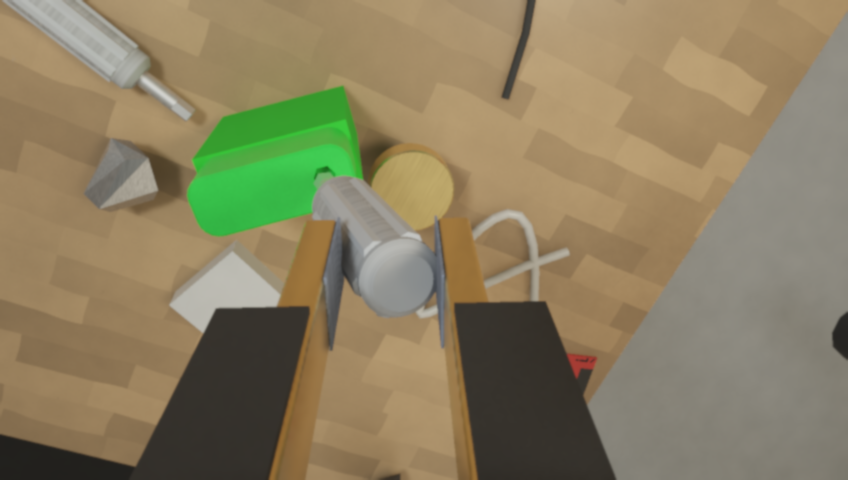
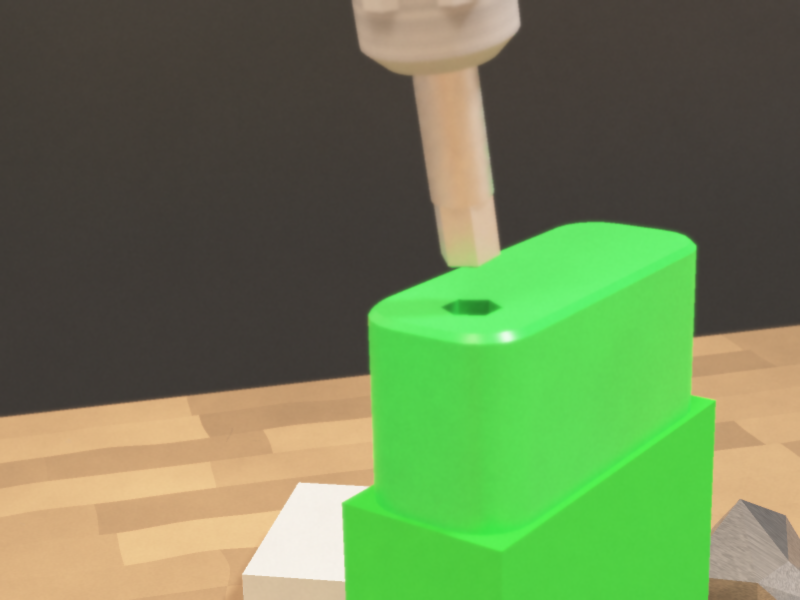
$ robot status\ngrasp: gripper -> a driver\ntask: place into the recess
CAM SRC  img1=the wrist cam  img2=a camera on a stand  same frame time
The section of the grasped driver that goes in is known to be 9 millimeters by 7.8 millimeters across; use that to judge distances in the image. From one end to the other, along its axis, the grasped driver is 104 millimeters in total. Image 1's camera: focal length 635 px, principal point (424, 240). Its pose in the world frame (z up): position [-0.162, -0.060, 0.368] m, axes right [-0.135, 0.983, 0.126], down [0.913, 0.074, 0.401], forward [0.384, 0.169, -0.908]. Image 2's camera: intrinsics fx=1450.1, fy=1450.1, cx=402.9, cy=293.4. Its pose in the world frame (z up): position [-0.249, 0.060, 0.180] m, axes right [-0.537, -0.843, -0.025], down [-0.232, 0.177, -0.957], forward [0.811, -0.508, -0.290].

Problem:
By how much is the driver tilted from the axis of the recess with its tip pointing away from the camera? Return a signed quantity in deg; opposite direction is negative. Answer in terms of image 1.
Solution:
5
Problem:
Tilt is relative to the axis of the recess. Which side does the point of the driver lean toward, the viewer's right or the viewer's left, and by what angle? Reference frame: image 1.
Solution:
The viewer's left, 12°
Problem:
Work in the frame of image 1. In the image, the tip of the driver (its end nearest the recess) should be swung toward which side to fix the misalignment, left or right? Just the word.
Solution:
right
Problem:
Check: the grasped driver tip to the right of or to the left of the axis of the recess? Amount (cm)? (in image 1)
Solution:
0.00 cm
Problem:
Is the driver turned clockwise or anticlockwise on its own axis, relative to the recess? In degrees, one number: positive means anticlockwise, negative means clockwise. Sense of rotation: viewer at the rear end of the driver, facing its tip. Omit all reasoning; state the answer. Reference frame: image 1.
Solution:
-13
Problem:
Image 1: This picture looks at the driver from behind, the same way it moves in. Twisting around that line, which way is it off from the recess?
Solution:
Clockwise.
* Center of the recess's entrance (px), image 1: (324, 176)
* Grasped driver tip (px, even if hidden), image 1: (324, 182)
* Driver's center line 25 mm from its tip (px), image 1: (337, 199)
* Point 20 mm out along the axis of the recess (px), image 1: (323, 192)
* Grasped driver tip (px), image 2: (471, 257)
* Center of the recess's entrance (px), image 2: (471, 307)
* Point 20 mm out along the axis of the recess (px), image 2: (470, 174)
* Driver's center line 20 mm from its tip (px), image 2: (453, 129)
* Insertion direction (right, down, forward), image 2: [0.03, 0.96, 0.29]
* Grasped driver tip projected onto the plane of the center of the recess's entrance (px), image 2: (471, 307)
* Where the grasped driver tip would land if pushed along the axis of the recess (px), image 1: (324, 176)
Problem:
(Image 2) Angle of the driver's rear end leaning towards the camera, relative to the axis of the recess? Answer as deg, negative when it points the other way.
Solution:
11
